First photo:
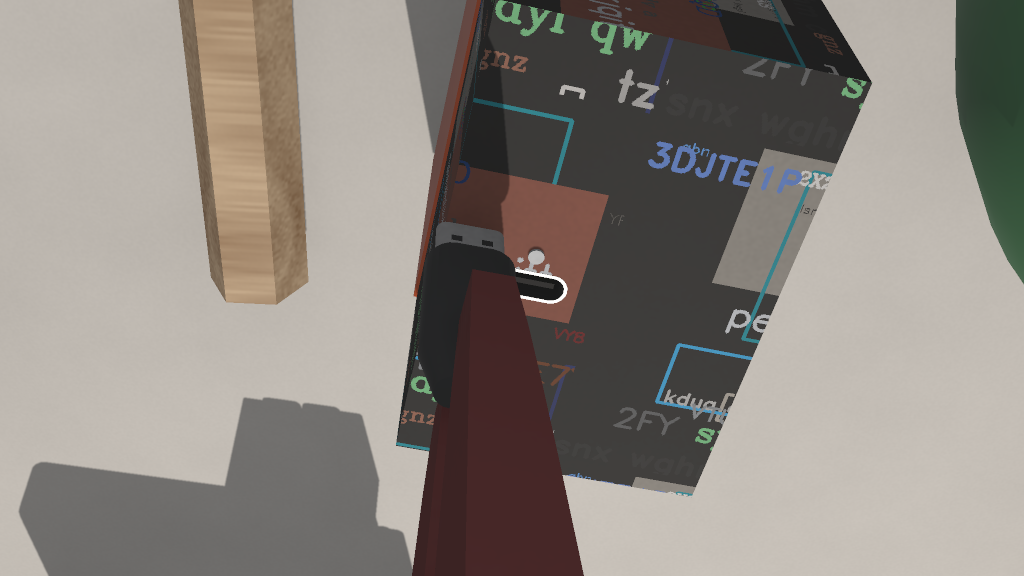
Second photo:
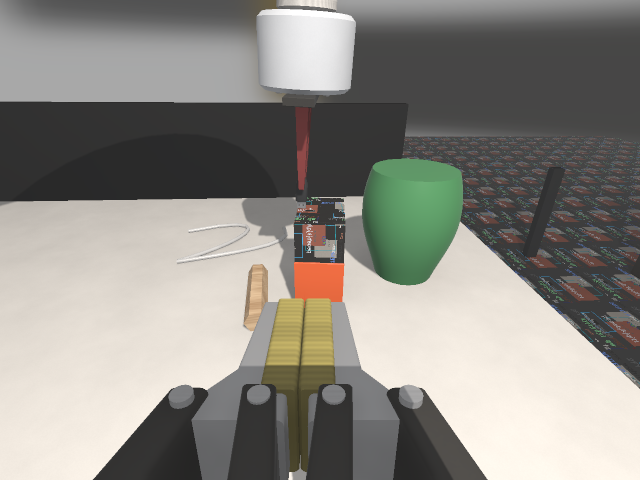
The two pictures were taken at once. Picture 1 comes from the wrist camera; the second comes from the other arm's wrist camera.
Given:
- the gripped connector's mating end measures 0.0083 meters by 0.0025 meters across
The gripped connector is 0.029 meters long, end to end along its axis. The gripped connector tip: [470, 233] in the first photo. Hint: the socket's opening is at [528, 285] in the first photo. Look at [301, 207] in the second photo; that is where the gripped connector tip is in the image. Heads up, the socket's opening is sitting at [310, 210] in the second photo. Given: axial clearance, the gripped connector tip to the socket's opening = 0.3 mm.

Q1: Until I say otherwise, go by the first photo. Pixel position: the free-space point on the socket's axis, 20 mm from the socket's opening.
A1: [528, 386]
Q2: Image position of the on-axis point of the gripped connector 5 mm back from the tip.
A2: [469, 257]
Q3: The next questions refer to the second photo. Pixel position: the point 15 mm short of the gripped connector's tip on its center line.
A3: [301, 192]
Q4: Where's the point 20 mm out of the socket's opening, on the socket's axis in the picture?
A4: [310, 189]
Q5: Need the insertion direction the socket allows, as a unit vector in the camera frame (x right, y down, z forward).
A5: [-0.01, 0.89, 0.45]
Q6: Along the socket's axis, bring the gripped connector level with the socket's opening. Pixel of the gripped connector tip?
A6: [301, 208]
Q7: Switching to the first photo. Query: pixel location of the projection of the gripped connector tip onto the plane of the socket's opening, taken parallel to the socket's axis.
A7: [470, 232]
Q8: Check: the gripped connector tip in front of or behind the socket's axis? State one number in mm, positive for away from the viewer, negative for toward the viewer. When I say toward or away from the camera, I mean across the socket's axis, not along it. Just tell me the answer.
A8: -7
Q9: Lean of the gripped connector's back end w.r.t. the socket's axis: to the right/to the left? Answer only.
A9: right
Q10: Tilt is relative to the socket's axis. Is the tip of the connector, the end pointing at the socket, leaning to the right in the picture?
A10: No
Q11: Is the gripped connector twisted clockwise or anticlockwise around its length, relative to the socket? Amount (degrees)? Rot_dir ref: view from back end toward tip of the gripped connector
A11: 0°
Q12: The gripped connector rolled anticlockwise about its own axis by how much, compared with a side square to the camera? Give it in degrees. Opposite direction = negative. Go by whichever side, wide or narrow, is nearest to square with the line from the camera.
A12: -11
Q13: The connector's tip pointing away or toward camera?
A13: toward
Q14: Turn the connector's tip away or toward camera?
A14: away
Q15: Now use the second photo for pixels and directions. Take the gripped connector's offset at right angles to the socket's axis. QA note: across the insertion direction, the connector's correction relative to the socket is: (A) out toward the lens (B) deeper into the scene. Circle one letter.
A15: A
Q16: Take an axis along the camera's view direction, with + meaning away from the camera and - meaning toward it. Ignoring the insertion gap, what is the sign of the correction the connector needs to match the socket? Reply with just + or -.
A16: -
